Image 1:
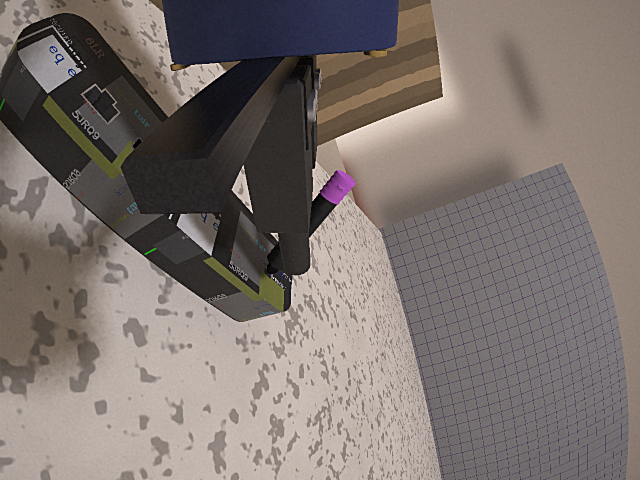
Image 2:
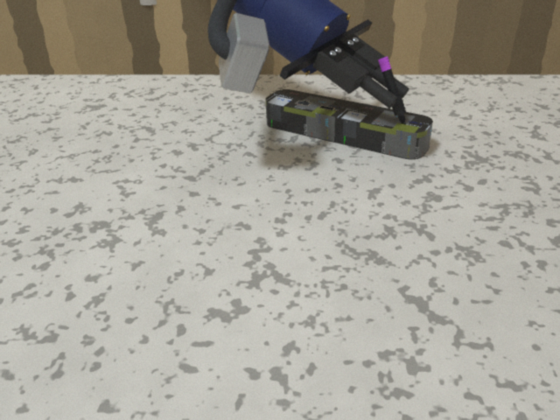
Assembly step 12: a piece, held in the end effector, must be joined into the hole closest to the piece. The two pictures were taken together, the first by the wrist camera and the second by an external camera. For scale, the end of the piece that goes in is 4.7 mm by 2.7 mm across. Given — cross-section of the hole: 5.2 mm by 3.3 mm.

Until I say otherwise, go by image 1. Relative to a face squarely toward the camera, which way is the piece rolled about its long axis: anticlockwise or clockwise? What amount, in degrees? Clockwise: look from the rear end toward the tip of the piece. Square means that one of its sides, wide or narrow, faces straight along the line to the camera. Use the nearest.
Hard to tell from this view: probably between 9 degrees anticlockwise and 52 degrees anticlockwise. I'd look again from closer, or from another side.

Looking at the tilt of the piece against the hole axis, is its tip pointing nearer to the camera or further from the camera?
Further

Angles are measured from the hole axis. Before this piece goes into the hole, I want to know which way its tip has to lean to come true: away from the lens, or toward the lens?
Toward the lens

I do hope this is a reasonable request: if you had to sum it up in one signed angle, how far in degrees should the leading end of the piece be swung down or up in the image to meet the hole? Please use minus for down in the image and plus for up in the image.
+25°

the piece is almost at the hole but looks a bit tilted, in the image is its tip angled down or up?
its tip is angled down.

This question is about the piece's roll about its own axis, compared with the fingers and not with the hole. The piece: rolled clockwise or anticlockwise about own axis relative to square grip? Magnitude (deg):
Unclear from this view: probably between 5 degrees clockwise and 37 degrees anticlockwise. I'd look again from closer, or from another side.

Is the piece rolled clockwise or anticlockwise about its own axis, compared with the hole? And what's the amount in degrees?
Hard to tell from this view: probably between 25 degrees clockwise and 17 degrees anticlockwise. I'd look again from closer, or from another side.
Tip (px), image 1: (268, 272)
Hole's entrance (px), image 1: (267, 273)
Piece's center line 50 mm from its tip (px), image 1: (338, 185)
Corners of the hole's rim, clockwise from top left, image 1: (264, 266), (271, 273), (270, 279), (264, 273)
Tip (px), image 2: (403, 122)
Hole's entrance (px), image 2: (403, 123)
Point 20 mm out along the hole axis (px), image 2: (405, 100)
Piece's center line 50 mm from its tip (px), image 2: (384, 63)
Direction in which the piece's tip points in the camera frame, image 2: [0.34, 0.92, 0.18]
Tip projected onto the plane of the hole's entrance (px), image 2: (403, 123)
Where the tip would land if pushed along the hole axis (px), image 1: (267, 273)
